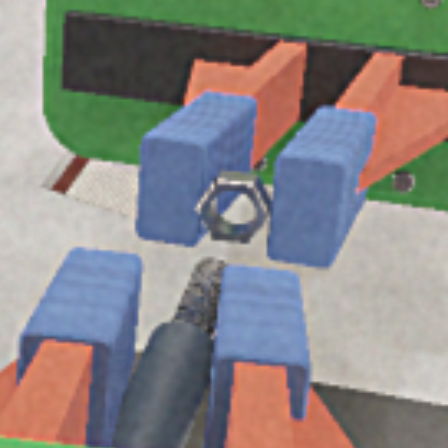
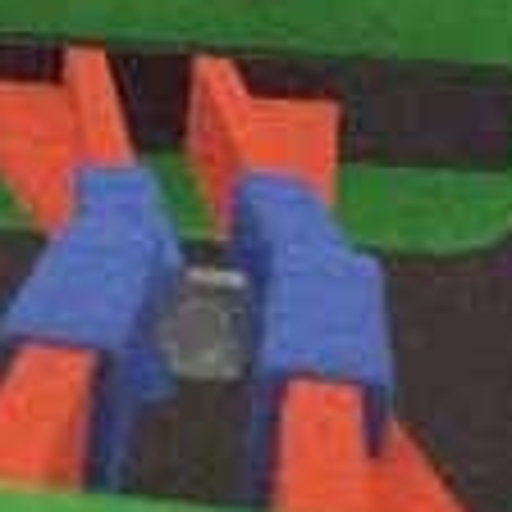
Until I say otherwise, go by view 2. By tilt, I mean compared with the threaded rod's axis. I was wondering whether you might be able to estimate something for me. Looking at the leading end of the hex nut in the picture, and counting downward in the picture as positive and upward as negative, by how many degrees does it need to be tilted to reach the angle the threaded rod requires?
+19°
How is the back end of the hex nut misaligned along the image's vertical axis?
Tilted down
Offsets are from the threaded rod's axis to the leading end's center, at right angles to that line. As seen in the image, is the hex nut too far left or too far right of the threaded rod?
Too far right
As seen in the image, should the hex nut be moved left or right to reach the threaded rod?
Left
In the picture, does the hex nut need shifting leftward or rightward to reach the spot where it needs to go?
It needs shifting leftward.
